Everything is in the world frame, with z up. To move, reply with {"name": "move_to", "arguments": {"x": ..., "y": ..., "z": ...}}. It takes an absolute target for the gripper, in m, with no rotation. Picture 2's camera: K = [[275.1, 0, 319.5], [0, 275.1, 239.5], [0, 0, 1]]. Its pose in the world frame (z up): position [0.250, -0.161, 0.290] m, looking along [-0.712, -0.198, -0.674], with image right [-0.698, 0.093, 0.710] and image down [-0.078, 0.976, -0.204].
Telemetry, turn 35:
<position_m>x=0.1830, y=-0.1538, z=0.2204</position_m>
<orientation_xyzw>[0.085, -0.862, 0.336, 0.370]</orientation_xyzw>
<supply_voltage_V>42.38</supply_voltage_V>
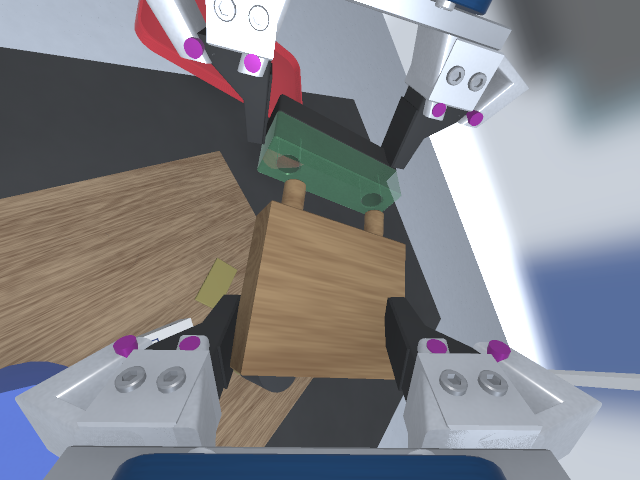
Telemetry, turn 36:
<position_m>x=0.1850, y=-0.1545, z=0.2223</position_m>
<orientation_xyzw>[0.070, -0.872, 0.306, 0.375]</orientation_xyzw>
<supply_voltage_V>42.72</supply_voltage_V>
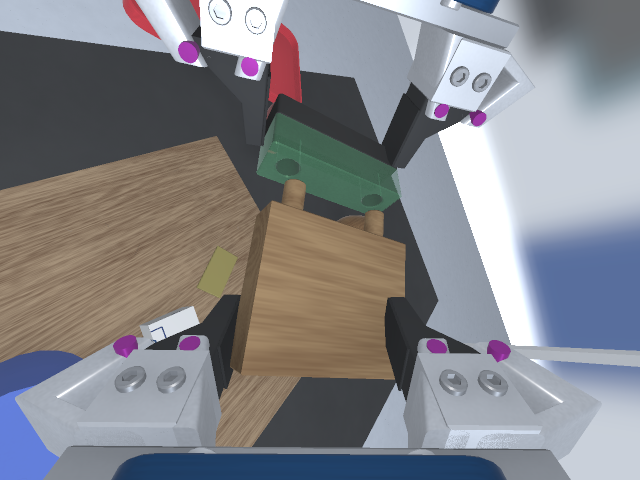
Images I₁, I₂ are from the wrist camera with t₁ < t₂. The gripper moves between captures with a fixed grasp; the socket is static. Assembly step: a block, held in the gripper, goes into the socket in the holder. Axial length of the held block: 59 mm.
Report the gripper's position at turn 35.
x=0.1830, y=-0.1538, z=0.2204

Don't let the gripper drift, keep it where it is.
{"name": "move_to", "arguments": {"x": 0.1850, "y": -0.1545, "z": 0.2223}}

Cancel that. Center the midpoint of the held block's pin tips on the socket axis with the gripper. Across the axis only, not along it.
{"name": "move_to", "arguments": {"x": 0.1905, "y": -0.1566, "z": 0.2250}}
